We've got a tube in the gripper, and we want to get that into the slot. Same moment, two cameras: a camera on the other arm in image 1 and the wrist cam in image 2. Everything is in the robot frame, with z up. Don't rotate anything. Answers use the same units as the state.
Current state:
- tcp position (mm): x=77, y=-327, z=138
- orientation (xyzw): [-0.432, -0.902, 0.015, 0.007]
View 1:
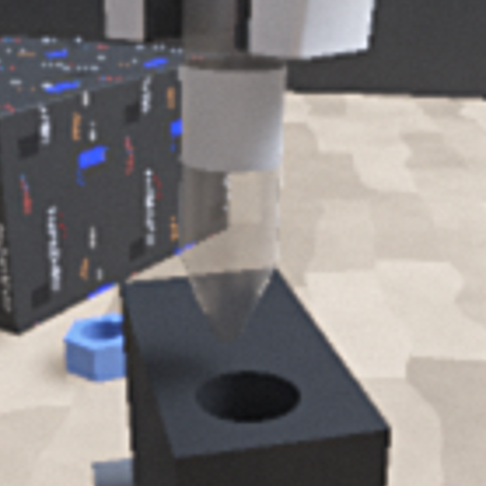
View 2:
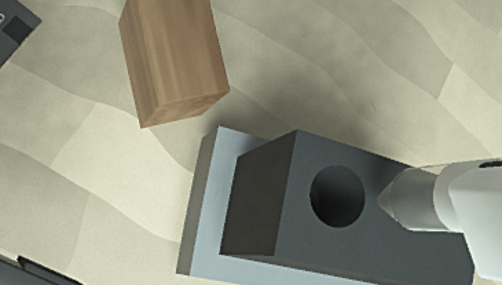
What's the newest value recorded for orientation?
[-0.432, -0.902, 0.015, 0.007]
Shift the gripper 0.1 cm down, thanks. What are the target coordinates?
x=77, y=-327, z=137
